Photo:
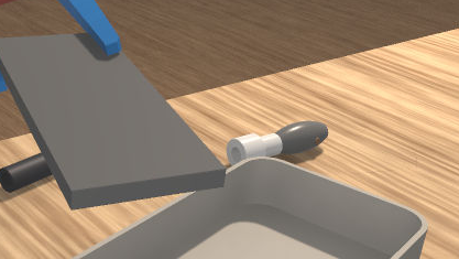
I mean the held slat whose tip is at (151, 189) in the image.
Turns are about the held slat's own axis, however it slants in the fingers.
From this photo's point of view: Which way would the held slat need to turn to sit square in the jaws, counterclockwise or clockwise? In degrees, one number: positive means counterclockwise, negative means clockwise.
15

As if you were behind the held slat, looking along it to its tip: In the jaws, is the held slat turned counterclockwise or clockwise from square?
counterclockwise
